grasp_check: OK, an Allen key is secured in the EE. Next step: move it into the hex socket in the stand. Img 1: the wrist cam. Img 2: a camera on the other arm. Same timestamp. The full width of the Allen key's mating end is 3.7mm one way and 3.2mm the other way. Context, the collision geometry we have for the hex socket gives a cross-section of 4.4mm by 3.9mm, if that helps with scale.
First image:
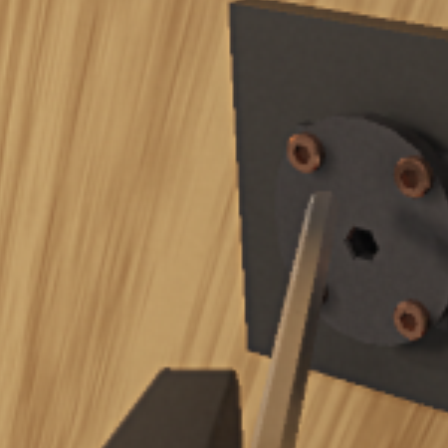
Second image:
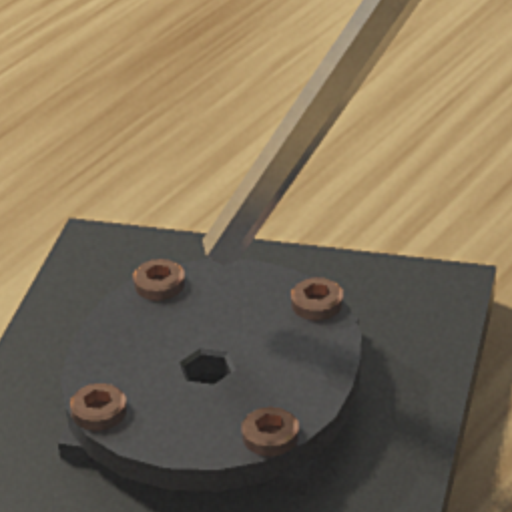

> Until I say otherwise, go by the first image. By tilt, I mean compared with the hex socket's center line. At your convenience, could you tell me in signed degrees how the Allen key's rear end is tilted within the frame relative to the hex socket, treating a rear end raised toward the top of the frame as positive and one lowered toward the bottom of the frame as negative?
-18°
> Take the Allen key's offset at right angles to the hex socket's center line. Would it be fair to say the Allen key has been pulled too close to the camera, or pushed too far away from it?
pulled
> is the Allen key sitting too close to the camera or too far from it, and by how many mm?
too close to the camera, 4.0 mm
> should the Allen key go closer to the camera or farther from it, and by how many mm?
farther from the camera, 4.0 mm
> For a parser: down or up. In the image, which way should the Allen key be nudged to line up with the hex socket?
down
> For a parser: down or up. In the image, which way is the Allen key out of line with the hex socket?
up
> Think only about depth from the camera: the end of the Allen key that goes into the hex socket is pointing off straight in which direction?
Away from the camera
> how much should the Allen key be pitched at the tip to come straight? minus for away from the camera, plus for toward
+25°
